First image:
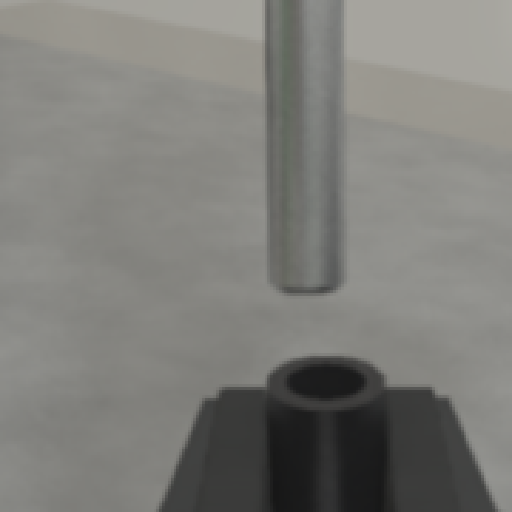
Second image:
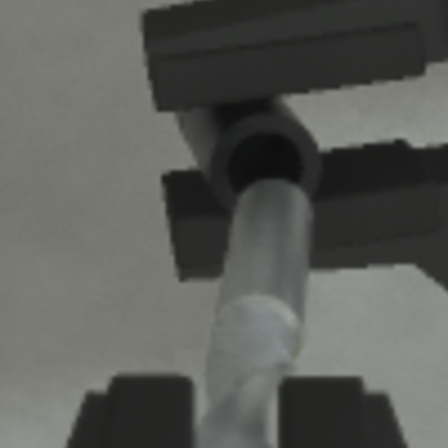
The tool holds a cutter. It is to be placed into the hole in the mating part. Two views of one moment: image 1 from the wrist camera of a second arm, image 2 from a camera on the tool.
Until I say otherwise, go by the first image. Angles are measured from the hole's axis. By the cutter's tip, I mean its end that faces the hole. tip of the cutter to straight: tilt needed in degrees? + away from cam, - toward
+13°
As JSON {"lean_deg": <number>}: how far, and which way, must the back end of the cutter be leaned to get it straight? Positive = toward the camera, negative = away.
{"lean_deg": 13}
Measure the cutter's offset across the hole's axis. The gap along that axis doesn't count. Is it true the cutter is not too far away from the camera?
No
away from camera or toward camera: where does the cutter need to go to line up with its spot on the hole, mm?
toward camera, 1 mm
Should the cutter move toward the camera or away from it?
toward
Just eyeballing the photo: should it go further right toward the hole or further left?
It should go further right.
